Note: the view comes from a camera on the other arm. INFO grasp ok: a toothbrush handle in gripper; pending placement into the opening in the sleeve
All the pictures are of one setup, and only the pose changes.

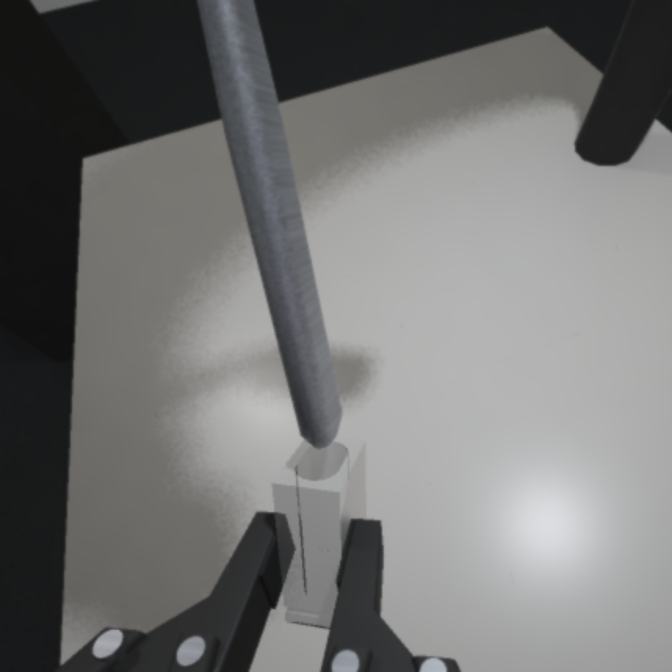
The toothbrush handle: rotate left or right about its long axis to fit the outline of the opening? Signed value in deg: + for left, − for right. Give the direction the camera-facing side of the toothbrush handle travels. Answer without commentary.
0.0

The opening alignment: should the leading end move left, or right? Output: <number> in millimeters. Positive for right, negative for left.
-0.8

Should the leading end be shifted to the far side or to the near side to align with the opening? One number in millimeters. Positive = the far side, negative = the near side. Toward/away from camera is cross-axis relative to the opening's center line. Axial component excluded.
2.8

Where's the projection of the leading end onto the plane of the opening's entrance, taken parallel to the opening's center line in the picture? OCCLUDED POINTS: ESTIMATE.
[326, 466]

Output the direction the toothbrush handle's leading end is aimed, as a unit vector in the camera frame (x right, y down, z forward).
[0.11, 0.92, 0.38]

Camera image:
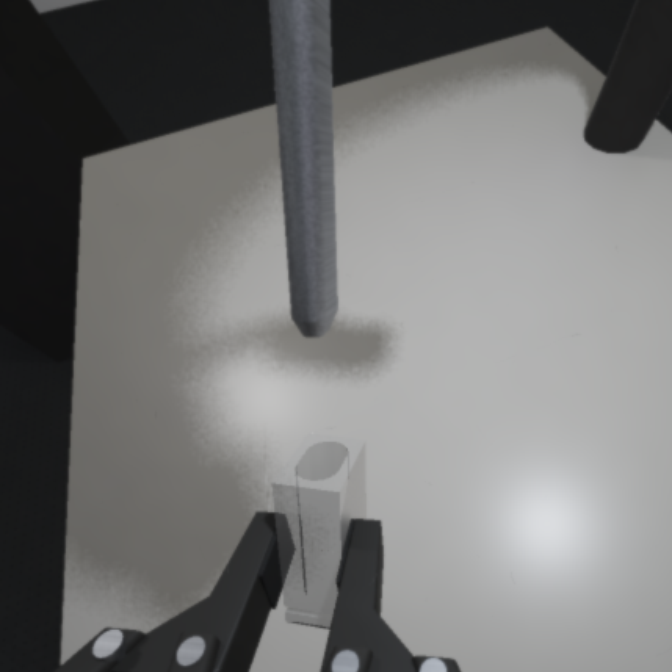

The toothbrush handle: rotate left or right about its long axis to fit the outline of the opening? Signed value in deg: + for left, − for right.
0.0

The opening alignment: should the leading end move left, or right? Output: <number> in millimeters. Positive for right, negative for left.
0.0

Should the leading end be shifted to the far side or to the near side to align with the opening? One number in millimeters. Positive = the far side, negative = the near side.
0.0

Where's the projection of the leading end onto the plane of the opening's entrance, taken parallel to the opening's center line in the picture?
[322, 459]

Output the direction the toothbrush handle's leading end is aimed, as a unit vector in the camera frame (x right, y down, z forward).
[-0.05, 0.92, 0.38]

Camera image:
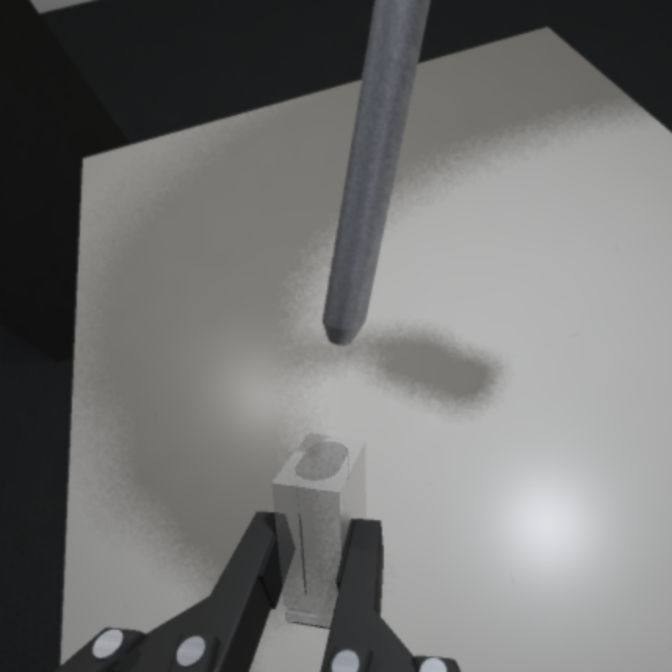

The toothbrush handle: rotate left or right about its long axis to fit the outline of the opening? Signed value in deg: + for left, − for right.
1.9

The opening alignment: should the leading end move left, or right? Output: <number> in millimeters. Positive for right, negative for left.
-4.8

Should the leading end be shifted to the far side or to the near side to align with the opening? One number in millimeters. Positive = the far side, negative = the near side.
3.2

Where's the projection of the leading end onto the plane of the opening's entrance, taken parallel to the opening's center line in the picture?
[344, 466]

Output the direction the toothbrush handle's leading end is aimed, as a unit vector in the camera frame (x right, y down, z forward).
[-0.23, 0.91, 0.33]

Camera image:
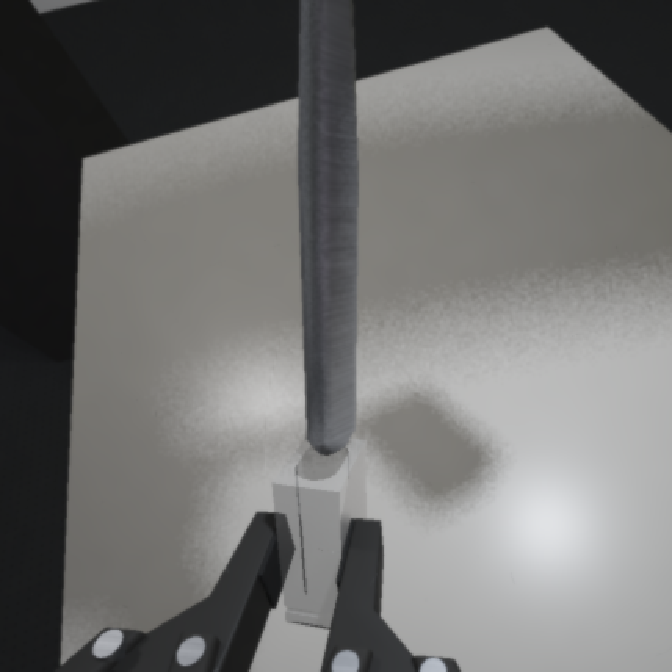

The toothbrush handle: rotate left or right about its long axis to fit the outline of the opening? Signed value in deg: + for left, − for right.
-27.4

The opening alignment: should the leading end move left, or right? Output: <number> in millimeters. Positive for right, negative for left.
-2.2

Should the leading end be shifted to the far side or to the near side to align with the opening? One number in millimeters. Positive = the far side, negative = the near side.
-2.8

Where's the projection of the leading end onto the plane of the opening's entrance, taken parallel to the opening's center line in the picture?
[332, 451]

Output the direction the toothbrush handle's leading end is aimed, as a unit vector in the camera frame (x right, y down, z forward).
[-0.07, 0.93, 0.36]

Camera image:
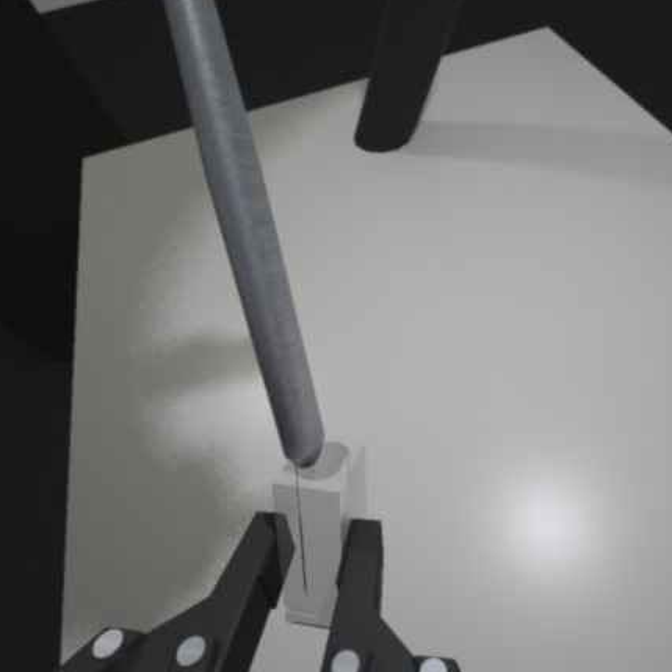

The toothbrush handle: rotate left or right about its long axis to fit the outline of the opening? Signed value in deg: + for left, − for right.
2.0

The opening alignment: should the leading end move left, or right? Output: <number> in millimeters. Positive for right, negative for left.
2.9

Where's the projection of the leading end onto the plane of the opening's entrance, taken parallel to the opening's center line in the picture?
[309, 460]

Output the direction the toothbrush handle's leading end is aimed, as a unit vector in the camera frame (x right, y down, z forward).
[0.13, 0.93, 0.36]

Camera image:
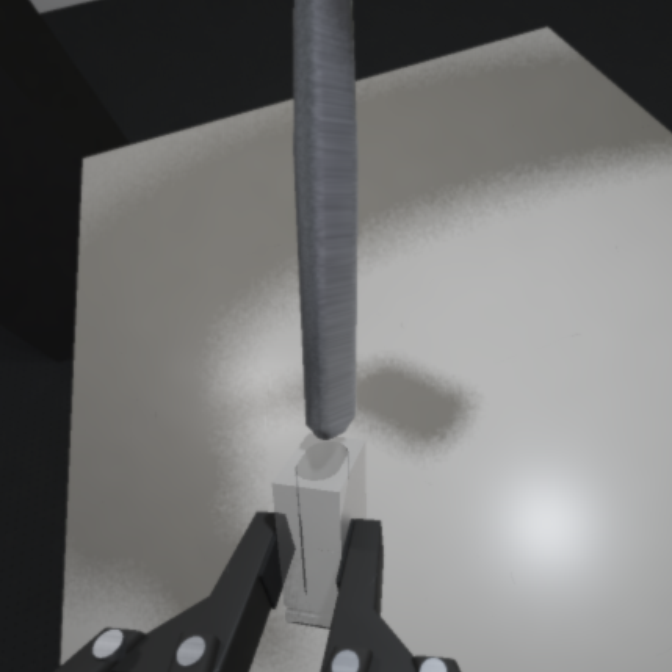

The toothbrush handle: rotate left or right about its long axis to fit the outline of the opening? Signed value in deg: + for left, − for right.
-34.5

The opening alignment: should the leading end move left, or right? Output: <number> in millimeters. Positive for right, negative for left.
-2.3

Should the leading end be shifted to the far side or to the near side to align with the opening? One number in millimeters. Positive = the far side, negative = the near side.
-5.5

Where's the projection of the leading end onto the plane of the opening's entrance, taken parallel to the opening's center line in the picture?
[332, 445]

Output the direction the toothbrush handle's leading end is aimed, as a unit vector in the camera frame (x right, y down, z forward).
[-0.07, 0.91, 0.41]

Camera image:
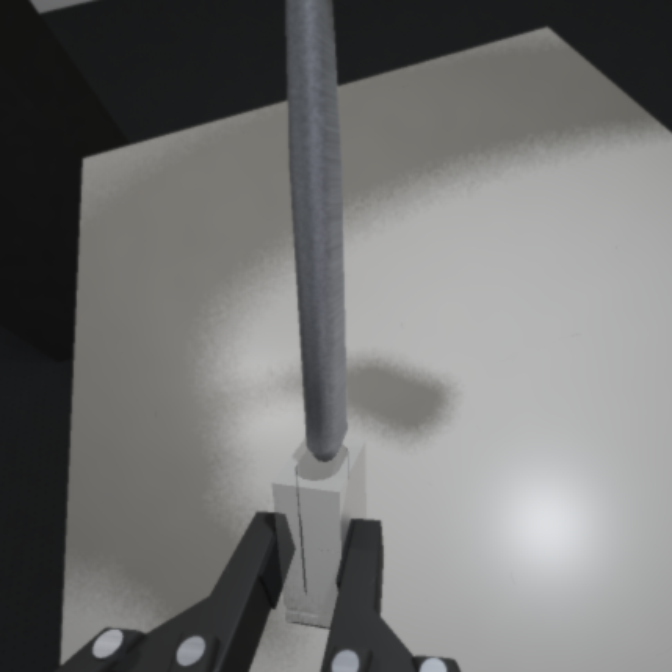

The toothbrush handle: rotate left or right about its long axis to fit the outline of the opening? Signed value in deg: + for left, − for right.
0.0

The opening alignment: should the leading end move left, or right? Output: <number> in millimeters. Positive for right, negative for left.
-1.3

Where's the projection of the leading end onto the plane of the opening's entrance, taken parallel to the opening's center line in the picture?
[328, 459]

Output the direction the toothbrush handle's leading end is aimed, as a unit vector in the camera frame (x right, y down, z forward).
[-0.05, 0.92, 0.38]

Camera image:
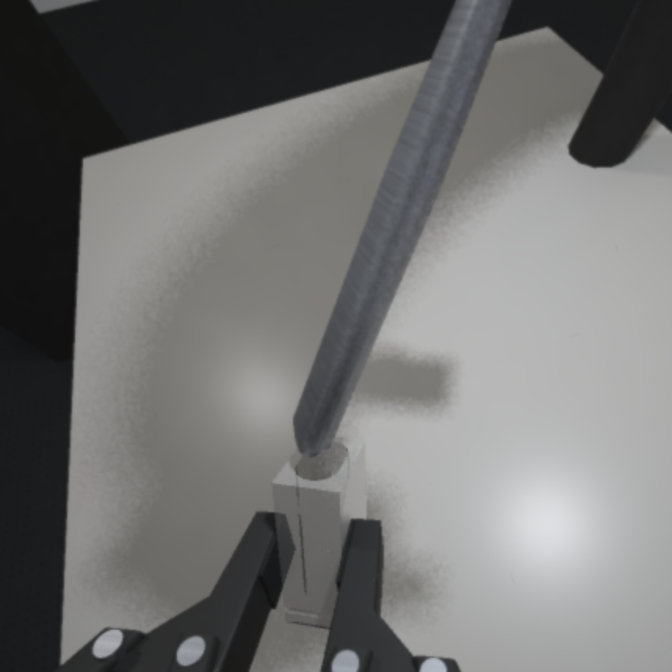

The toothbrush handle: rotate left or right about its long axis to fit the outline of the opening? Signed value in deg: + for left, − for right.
37.6

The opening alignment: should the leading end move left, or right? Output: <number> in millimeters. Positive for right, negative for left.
3.3

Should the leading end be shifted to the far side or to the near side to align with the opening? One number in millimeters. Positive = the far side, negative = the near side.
1.3

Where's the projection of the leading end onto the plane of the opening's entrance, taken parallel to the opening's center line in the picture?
[307, 464]

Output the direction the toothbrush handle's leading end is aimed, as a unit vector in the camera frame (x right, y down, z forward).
[-0.41, 0.83, 0.39]
